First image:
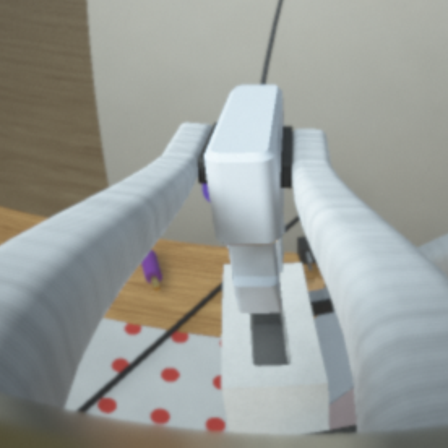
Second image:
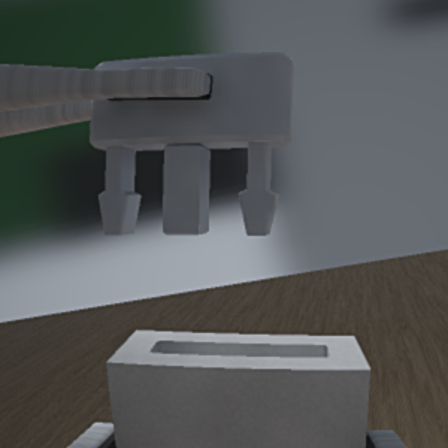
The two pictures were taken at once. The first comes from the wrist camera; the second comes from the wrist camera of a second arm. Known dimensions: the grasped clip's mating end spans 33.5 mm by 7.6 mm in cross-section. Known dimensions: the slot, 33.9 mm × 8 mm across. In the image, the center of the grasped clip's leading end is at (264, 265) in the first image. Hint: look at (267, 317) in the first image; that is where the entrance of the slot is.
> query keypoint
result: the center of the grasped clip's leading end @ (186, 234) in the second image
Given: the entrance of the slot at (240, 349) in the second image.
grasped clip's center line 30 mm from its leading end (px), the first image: (249, 124)
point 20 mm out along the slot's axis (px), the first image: (263, 245)
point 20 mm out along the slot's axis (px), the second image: (240, 243)
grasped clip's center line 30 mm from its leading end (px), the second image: (192, 72)
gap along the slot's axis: 21 mm
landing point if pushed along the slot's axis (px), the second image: (187, 347)
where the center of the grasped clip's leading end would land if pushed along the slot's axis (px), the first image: (269, 345)

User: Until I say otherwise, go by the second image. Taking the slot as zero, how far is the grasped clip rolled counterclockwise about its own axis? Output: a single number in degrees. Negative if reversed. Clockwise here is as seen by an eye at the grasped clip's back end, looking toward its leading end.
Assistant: -5

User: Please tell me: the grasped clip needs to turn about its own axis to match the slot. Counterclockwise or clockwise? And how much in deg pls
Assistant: counterclockwise, 5°

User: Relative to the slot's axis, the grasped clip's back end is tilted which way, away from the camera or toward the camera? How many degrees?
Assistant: away, 3°

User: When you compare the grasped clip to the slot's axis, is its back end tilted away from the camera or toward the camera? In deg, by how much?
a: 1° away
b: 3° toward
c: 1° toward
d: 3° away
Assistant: d

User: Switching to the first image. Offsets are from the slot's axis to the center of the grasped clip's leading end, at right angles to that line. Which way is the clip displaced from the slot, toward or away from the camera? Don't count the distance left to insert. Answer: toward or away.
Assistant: toward

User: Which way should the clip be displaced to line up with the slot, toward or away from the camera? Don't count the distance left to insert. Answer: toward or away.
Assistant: away
